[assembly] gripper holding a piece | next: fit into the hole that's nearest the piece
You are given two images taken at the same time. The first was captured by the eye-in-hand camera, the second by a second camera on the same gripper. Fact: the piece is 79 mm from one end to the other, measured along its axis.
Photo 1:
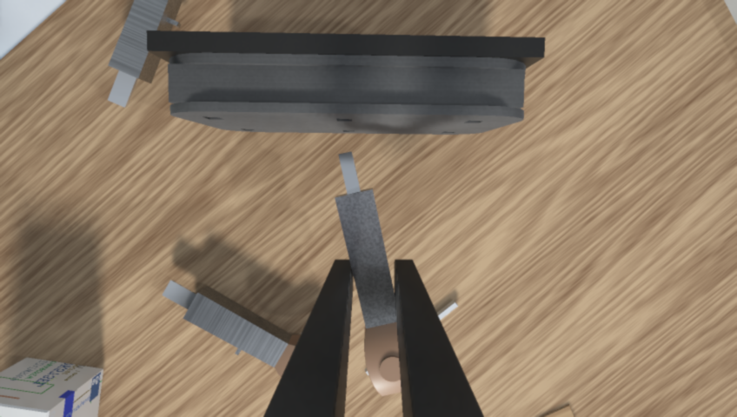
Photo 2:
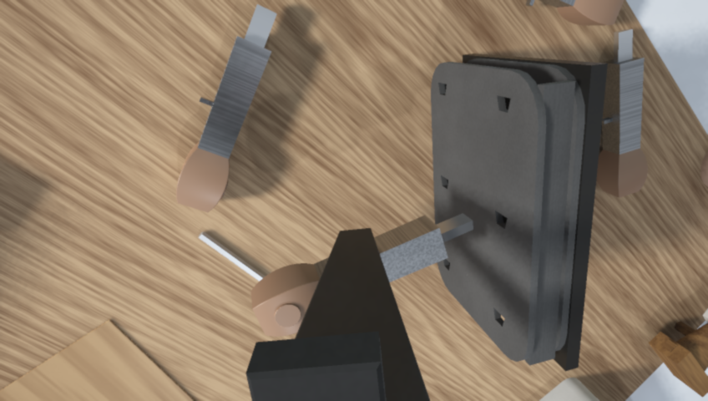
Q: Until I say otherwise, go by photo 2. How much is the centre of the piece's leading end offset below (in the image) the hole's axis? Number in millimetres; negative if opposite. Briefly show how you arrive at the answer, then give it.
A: Tip at (469, 221), hole at (500, 220)
Gap along the axis ≈ 10.0 mm
Pushed straight in, it lands at (494, 216)
Its miss has a component of 4.7 px toward the top of the picture
Scale that way ≈ 2.86 px/mm
Offset = 4.7 / 2.86 = 1.6 mm
Answer: -1.6
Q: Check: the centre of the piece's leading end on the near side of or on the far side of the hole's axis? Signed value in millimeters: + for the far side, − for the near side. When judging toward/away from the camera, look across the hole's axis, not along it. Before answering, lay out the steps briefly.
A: Photo 2: tip at (469, 221), hole at (500, 220)
Photo 1: tip at (345, 153), hole at (344, 120)
Let g be the gap along the axis, d the offset away from photo 2's camera, and s the offset downward in photo 2
s ≈ -1.6 mm
In photo 2 it looks 10.6 mm out along the axis: 0.88 g + 0.48 d = 10.6
In photo 1 it looks 0.4 mm across the axis (right is positive): 0.48 d + 0.87 s = 0.4
Solving: g = 10.0 mm, d = 3.7 mm
Answer: 3.7
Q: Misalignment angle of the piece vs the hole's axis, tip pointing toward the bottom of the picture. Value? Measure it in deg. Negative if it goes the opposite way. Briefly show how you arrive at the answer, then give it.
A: Tip at (469, 221)
50 mm back along its center line: (337, 278)
If it were straight, that would be at (330, 249)
The difference has a component of 30.5 px toward the bottom of the picture
At about 3.02 px/mm, that's 30.5 / 3.02 = 10.1 mm
Its back end leans asin(10.1 / 50) = 12° that way, so its tip points toward the top of the picture
Answer: -12
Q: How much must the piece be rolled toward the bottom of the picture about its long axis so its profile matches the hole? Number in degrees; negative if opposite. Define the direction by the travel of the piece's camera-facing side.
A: 1
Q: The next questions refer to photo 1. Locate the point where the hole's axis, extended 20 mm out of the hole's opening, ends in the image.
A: (344, 184)
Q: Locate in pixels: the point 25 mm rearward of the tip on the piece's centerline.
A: (362, 228)
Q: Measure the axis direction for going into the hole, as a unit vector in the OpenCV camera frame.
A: [0.01, -1.00, -0.08]
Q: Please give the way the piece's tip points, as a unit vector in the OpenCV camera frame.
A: [-0.21, -0.97, -0.09]
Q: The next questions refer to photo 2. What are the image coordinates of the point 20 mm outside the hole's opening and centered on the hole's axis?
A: (447, 230)
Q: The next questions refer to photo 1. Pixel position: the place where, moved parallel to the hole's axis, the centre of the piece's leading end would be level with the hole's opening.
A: (345, 121)
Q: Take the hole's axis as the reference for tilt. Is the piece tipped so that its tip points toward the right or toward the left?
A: Its tip points toward the left.
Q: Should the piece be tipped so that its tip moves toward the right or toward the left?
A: Its tip should move toward the right.
